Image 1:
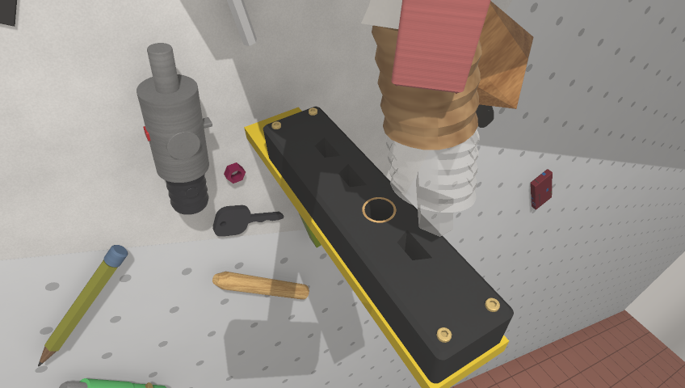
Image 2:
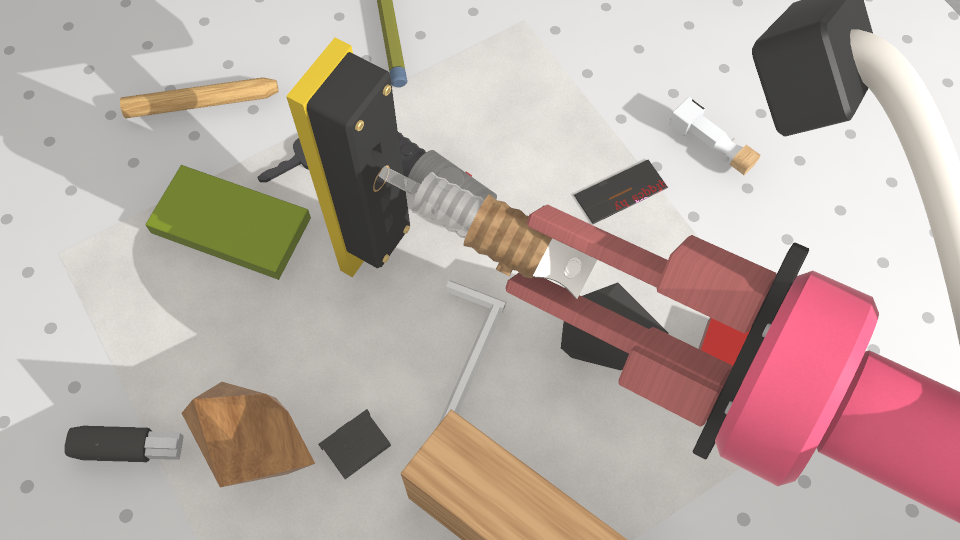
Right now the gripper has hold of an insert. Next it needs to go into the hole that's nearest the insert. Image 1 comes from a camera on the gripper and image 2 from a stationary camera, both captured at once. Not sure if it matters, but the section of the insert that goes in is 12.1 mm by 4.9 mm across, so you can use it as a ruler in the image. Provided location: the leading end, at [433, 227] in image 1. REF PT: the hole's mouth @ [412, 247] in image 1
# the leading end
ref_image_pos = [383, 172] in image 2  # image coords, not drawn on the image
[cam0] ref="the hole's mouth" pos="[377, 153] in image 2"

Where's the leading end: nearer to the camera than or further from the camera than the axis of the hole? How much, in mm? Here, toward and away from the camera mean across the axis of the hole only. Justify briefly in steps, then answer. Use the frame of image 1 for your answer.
Image 1: leading end at [433, 227], hole at [412, 247]
Image 2: leading end at [383, 172], hole at [377, 153]
Let g be the gap along the axis, d the offset away from image 1's camera, and s the offset to the right in image 1
s ≈ 5.9 mm
In image 1 it looks 7.4 mm out along the axis: 0.6 g + 0.8 d - 0.02 s = 7.4
In image 2 it looks 5.7 mm out along the axis: 0.93 g + 0.13 d - 0.33 s = 5.7
Solving: g = 7.7 mm, d = 3.6 mm
Final answer: further, 3.6 mm
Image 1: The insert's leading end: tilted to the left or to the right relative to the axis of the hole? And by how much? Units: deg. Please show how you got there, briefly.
Leading end at [433, 227]
30 mm back along its center line: [430, 158]
If it were straight, that would be at [444, 161]
The difference has a component of 14.4 px to the left
At about 3.56 px/mm, that's 14.4 / 3.56 = 4.0 mm
Its tail end leans asin(4.0 / 30) = 8° that way, so its leading end points to the right
Final answer: right, 8 degrees
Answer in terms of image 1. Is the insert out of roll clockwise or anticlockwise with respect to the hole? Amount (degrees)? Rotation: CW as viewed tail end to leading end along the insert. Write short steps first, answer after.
Across its leading end, its midline runs from [418, 221] to [448, 234]
Matched to the hole, that would run from [422, 218] to [444, 238]
So it's rolled about 22° anticlockwise
Final answer: anticlockwise, 22 degrees
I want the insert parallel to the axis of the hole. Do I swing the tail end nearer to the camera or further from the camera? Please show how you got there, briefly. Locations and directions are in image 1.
If it were straight, the insert would be seen about 40° from end-on
It's seen about 42° from end-on
Its tail end leans 42 - 40 = 2° further from the camera, so its leading end points nearer to the camera
Final answer: nearer
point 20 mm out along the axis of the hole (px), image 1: [416, 208]
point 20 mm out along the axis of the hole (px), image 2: [418, 175]
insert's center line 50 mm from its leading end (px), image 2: [493, 228]
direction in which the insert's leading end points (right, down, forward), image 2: [-0.89, -0.46, 0.07]
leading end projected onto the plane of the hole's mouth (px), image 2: [367, 163]
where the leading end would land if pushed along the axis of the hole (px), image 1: [430, 242]
